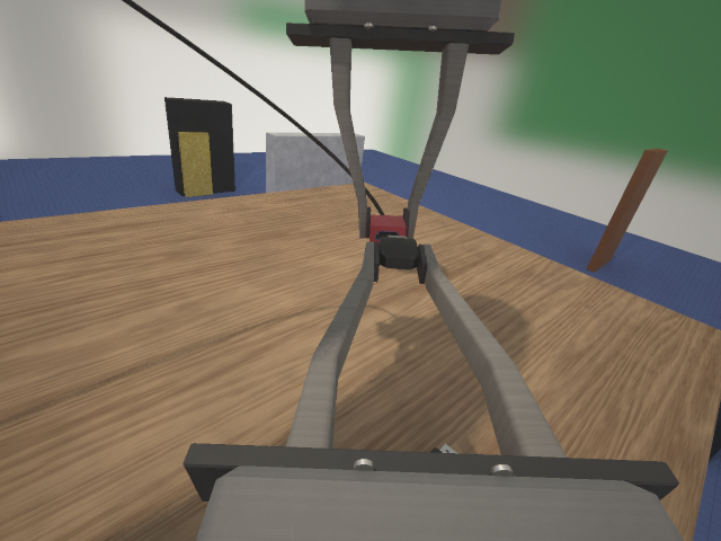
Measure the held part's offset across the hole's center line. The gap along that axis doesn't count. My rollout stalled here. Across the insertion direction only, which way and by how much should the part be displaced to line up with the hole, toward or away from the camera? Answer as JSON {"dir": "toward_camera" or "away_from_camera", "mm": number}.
{"dir": "away_from_camera", "mm": 2.8}

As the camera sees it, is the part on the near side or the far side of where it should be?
the near side

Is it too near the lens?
Yes

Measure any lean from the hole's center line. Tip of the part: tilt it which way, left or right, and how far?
2.0° to the left

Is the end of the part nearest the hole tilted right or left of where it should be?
right

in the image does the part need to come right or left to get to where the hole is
left
